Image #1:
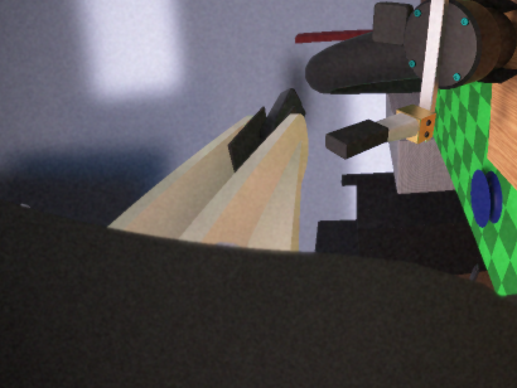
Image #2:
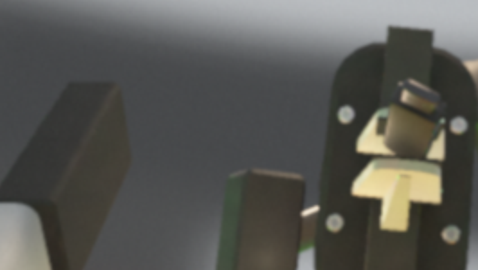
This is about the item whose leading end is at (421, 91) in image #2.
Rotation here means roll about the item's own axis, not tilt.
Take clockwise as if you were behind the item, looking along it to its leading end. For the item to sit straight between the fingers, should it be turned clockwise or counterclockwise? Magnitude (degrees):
clockwise, 22°
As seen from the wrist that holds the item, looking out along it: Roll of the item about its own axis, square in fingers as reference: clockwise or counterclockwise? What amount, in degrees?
counterclockwise, 22°
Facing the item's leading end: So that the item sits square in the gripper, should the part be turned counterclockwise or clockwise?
counterclockwise
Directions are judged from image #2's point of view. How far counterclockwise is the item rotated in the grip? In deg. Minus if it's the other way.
-22
